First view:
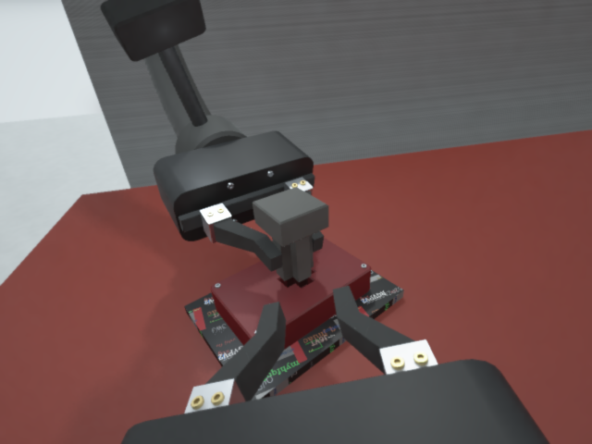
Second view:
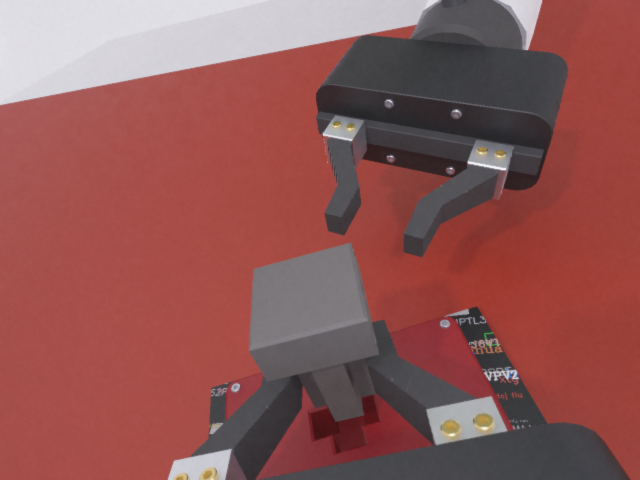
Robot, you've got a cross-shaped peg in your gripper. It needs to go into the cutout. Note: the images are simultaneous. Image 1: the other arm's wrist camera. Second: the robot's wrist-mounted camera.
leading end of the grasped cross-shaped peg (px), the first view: [295, 271]
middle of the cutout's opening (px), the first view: [296, 274]
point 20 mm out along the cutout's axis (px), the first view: [295, 254]
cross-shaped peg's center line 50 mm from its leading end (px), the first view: [290, 211]
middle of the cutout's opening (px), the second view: [343, 415]
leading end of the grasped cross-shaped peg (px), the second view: [346, 389]
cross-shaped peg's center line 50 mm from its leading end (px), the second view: [309, 304]
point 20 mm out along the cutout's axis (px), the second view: [330, 387]
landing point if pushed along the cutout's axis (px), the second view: [351, 402]
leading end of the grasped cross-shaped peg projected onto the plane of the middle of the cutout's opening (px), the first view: [296, 280]
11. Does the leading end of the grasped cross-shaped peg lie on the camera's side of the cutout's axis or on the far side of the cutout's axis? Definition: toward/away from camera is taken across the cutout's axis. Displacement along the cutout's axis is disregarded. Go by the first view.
camera's side
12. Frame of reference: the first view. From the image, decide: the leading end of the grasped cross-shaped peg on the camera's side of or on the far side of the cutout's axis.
camera's side
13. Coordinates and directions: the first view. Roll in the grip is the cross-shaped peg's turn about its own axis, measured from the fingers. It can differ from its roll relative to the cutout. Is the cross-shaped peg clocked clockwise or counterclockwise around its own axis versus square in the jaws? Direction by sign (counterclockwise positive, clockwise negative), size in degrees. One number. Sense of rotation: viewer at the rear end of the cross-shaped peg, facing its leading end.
+1
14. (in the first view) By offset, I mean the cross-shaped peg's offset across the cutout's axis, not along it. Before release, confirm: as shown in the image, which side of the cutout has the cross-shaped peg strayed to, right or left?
Left
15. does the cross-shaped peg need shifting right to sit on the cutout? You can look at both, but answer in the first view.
yes
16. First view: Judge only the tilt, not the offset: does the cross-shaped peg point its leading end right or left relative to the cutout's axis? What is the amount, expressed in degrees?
0°
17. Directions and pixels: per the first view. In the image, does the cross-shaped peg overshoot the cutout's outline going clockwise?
Yes.
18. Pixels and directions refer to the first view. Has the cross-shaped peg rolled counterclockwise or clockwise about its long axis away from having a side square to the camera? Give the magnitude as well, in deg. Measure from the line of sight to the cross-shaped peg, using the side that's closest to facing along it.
counterclockwise, 30°
